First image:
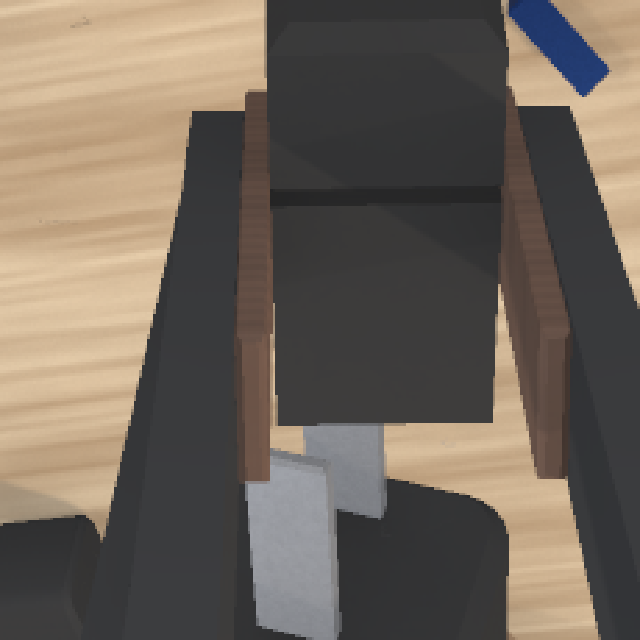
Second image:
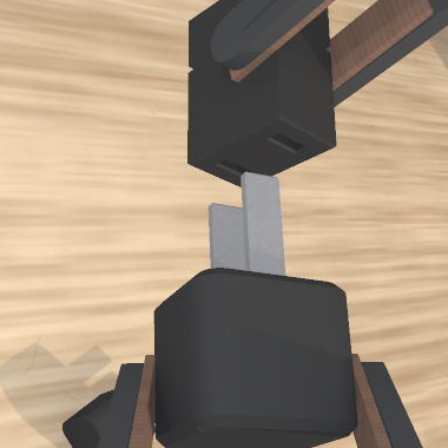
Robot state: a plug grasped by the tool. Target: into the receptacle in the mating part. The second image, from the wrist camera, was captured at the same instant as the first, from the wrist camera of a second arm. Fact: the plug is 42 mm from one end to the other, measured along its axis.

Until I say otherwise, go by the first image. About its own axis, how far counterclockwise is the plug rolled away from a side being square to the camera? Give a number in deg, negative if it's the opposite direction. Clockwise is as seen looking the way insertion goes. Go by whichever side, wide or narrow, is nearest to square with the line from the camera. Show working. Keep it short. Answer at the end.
Across its tip, its midline runs from (274, 386) to (354, 402)
Square to the camera, that would run from (272, 396) to (355, 391)
So it's rolled about 20° counterclockwise
=> 20
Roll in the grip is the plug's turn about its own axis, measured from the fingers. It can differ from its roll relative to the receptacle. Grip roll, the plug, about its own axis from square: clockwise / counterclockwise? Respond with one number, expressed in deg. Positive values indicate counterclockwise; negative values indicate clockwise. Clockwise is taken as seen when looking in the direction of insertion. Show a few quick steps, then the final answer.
Across its tip, its midline runs from (274, 386) to (354, 402)
Square in the fingers, that would run from (284, 374) to (344, 414)
So it's rolled about 26° clockwise
=> -26
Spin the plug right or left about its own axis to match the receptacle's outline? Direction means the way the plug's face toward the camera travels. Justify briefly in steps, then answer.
Across its tip, its midline runs from (274, 386) to (354, 402)
Matched to the receptacle, that would run from (272, 395) to (355, 392)
So it's rolled about 19° left
=> right
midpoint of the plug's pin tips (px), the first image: (314, 394)
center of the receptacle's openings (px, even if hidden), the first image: (377, 310)
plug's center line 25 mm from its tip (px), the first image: (327, 619)
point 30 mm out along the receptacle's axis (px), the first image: (376, 587)
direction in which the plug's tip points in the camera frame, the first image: [-0.05, -0.87, -0.49]
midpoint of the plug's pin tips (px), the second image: (242, 191)
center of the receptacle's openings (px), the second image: (260, 156)
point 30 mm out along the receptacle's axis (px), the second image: (264, 317)
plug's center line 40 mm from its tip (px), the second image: (254, 425)
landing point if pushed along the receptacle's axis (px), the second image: (241, 147)
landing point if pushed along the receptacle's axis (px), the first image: (312, 311)
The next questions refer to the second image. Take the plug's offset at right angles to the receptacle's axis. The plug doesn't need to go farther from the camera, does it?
Yes, it does.
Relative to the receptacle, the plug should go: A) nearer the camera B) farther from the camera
B
